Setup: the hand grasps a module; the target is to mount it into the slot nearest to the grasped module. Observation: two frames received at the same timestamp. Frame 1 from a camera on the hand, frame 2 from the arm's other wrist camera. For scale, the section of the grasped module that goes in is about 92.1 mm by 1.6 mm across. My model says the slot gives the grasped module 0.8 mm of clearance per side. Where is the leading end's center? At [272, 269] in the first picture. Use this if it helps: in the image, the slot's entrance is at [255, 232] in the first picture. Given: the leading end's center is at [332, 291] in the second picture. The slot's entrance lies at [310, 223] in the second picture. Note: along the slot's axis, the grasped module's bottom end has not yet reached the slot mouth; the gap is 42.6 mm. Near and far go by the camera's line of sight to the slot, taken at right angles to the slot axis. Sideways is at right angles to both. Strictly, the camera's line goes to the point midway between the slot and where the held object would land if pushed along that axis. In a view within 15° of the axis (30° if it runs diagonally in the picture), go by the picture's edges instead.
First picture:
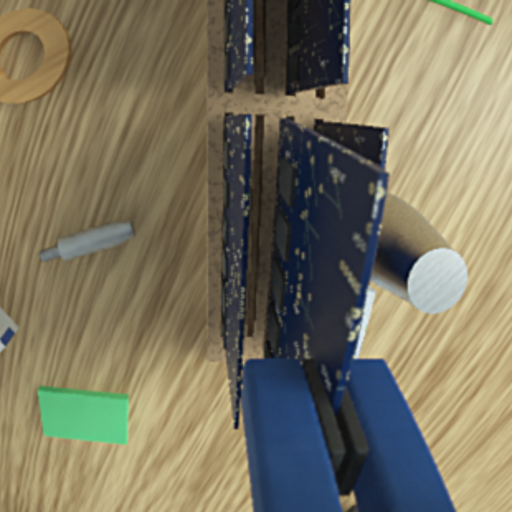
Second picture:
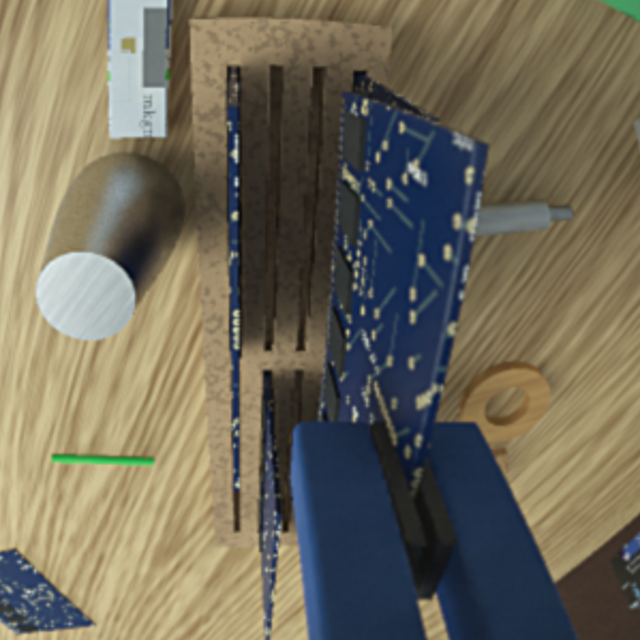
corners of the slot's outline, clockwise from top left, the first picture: [255, 116], [263, 116], [253, 334], [246, 334]
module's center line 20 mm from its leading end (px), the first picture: [283, 301]
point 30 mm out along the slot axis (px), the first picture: [267, 256]
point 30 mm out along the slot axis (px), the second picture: [324, 267]
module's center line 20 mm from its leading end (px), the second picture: [347, 331]
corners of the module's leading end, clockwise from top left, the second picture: [341, 101], [349, 102], [321, 438], [316, 438]
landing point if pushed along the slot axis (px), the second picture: [311, 223]
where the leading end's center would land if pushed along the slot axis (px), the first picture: [255, 232]
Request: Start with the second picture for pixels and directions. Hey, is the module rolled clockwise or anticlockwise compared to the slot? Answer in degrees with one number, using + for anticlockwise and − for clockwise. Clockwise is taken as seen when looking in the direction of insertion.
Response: 0.1
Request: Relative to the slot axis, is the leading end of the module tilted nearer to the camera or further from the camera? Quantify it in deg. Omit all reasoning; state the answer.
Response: 4.8° further
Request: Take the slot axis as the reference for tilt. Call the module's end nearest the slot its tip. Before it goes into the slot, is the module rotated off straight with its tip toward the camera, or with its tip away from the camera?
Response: It's rotated with its tip away from the camera.
